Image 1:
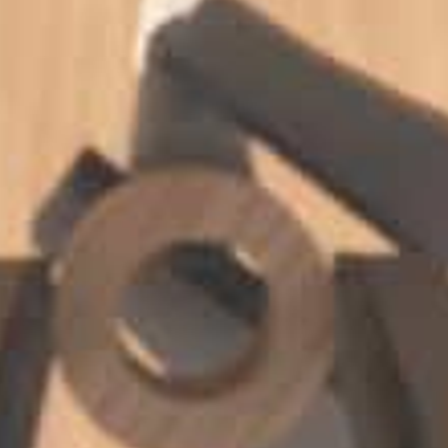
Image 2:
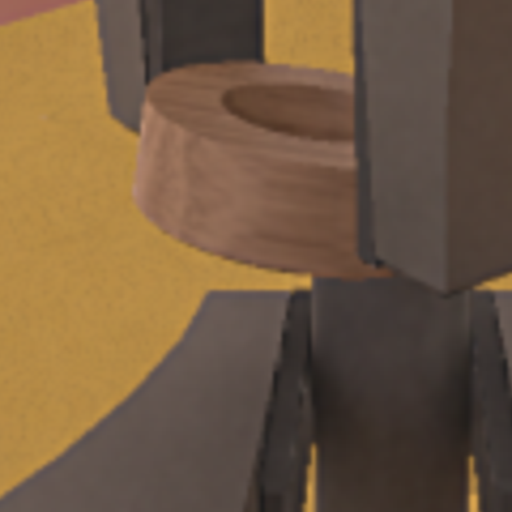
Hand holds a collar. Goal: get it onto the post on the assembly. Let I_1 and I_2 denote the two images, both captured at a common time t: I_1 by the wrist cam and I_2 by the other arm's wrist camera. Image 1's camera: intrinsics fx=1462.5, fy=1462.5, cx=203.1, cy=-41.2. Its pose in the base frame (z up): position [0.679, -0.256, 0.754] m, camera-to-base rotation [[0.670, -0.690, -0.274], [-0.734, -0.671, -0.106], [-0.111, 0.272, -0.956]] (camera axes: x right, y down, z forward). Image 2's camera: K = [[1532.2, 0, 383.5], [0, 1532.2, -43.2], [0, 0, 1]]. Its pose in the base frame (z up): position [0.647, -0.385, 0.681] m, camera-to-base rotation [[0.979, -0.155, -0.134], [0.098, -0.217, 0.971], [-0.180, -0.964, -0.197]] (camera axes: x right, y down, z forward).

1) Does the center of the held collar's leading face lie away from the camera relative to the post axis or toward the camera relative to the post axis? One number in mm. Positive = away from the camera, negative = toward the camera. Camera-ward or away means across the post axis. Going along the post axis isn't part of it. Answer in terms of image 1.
7.9
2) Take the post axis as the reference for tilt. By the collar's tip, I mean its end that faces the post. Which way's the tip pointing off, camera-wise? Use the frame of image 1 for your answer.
Away from the camera.
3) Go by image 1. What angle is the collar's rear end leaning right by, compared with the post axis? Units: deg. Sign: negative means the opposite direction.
4
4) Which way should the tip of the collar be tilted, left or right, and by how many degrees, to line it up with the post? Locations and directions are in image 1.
Right, 4 degrees
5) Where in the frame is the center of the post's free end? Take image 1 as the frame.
(190, 203)
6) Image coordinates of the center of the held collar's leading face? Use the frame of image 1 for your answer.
(190, 300)
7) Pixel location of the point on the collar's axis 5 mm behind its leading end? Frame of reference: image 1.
(194, 314)
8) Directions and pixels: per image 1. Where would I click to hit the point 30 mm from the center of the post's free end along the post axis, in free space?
(192, 346)
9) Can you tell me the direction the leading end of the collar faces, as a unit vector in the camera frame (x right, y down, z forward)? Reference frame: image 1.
[-0.07, 0.01, 1.00]
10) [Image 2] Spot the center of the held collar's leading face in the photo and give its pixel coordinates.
(299, 211)
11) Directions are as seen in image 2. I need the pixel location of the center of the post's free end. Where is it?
(391, 212)
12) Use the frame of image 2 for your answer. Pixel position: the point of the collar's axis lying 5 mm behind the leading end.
(310, 142)
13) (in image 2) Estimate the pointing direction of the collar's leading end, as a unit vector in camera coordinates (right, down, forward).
[-0.15, 0.97, 0.18]
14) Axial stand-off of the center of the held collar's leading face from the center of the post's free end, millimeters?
1.9 mm
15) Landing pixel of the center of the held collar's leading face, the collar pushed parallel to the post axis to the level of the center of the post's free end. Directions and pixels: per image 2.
(300, 238)
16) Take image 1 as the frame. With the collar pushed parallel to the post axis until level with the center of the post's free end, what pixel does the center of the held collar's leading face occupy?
(190, 292)
